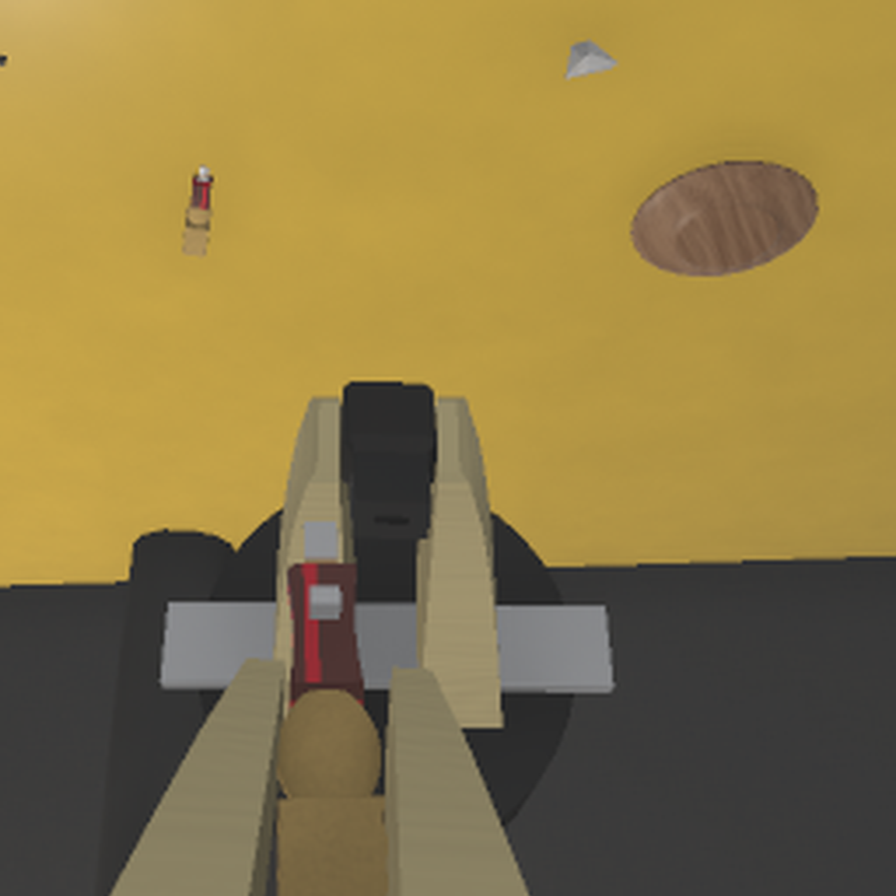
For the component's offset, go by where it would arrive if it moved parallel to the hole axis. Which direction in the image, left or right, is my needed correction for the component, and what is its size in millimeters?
Right, 9.0 mm
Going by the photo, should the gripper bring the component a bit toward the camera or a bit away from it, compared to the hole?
A bit away from the camera, 2.1 mm.
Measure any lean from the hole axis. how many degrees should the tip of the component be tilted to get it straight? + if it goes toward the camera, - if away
-7°
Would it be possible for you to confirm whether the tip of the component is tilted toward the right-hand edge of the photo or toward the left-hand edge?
It is tilted toward the left-hand edge.
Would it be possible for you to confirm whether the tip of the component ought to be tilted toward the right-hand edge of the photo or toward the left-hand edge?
It ought to be tilted toward the right-hand edge.
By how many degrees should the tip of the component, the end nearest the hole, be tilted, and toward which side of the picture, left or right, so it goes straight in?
3° to the right
